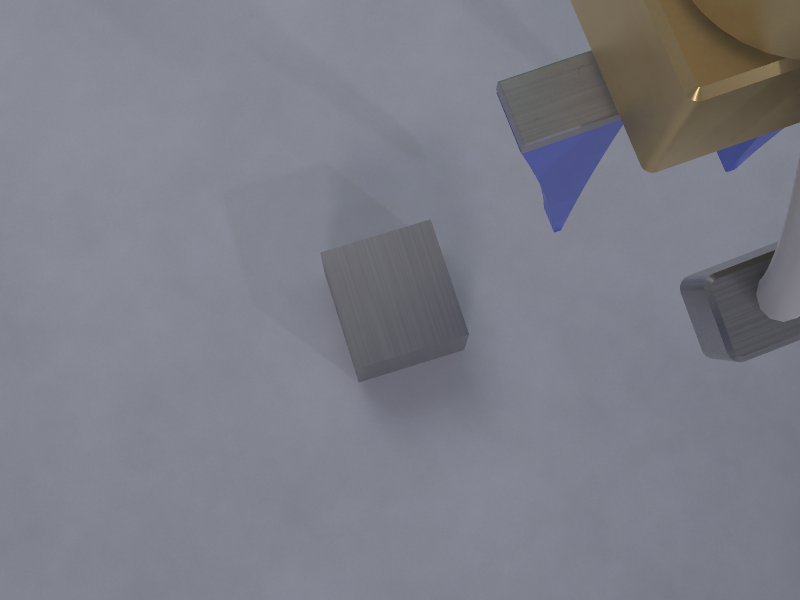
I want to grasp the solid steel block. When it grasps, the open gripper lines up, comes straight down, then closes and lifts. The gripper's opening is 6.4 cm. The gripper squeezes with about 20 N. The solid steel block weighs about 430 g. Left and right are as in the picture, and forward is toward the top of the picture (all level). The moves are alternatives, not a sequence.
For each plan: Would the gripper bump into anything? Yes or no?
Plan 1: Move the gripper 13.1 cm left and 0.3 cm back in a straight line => No
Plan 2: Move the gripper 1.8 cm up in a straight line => No
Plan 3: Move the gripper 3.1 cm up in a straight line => No
